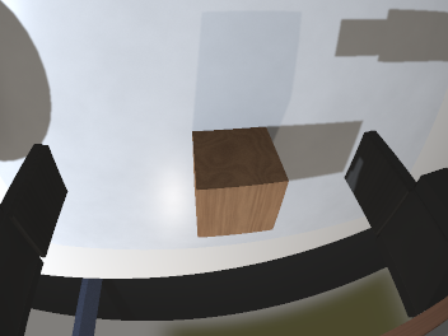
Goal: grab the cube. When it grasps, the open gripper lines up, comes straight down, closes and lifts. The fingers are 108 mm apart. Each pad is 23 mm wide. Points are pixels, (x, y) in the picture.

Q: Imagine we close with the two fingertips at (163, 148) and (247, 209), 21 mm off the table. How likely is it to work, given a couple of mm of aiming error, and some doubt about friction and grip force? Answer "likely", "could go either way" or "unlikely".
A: could go either way
